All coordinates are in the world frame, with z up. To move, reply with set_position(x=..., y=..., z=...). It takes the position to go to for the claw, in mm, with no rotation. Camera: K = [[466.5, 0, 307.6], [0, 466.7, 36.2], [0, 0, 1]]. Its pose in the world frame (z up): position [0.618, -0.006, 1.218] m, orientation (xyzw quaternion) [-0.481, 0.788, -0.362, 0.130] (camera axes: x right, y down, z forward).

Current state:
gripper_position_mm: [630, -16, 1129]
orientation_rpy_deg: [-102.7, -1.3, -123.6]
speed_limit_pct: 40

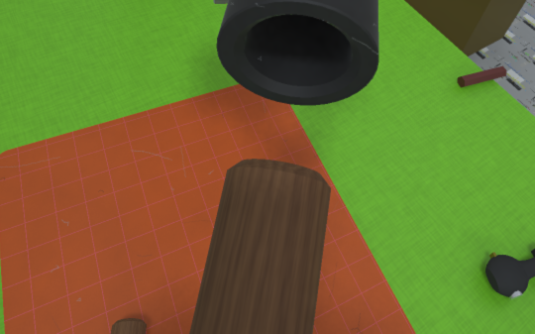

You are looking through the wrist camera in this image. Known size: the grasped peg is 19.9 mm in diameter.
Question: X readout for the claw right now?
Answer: 630

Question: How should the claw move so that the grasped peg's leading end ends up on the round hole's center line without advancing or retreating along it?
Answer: set_position(x=630, y=-16, z=1135)
